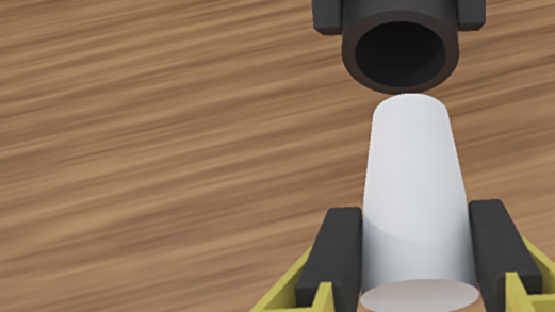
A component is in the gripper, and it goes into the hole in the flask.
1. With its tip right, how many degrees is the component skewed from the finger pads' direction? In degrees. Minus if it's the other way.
0

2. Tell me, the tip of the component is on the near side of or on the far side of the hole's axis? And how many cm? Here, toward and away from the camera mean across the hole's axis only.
0.2 cm to the far side
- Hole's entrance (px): (400, 56)
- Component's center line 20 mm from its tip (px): (414, 189)
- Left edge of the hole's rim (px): (354, 57)
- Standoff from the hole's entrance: 1.8 cm
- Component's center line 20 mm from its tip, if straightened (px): (413, 189)
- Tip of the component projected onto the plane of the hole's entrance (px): (408, 61)
